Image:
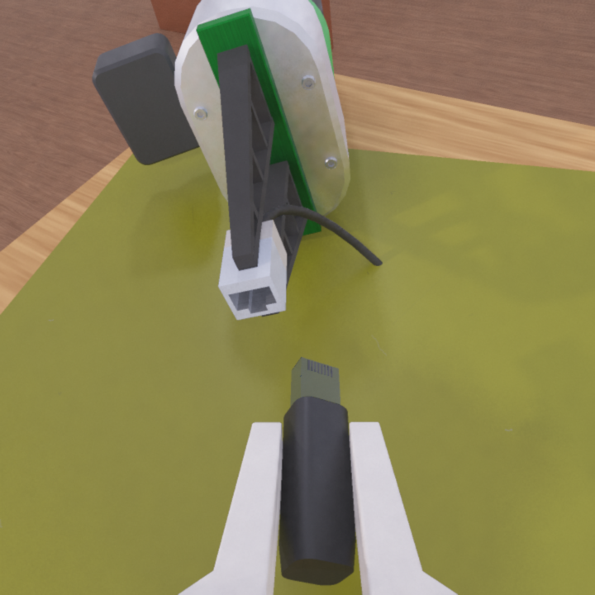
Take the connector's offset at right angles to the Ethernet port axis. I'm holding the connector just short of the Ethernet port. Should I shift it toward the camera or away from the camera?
I should shift it toward the camera.

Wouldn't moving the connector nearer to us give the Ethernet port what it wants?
Yes

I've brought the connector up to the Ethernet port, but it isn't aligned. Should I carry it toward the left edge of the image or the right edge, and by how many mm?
The left edge, 17.8 mm

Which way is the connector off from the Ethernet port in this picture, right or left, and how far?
Right, 17.8 mm

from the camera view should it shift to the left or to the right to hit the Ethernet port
to the left

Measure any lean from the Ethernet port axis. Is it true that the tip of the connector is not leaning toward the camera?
Yes

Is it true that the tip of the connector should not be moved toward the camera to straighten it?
No

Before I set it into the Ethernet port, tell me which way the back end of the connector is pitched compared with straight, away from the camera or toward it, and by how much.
Toward the camera by 3°

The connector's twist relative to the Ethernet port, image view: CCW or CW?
CW

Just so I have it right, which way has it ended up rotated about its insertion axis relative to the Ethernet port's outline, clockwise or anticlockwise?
Clockwise
